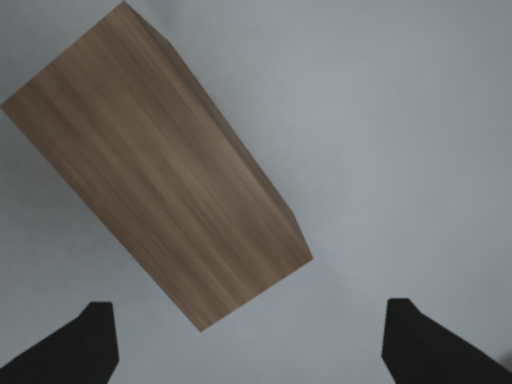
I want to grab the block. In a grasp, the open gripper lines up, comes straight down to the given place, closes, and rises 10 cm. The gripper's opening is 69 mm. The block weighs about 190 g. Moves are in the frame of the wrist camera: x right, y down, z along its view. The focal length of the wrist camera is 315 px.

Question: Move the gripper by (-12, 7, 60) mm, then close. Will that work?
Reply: No.

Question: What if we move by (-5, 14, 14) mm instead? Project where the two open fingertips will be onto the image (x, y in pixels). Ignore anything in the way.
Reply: (120, 356) and (348, 353)

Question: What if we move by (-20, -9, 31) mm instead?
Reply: (100, 266) and (293, 264)

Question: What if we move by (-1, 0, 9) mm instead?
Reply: (126, 317) and (365, 314)

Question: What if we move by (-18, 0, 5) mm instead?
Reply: (57, 323) and (309, 320)
